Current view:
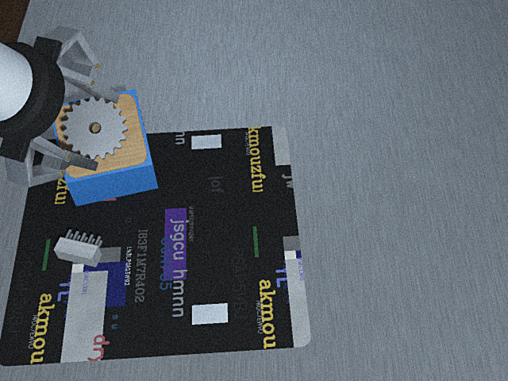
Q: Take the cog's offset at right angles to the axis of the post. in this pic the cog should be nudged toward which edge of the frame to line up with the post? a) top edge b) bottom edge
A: a
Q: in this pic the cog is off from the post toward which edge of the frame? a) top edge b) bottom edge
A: b
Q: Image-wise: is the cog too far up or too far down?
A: Too far down
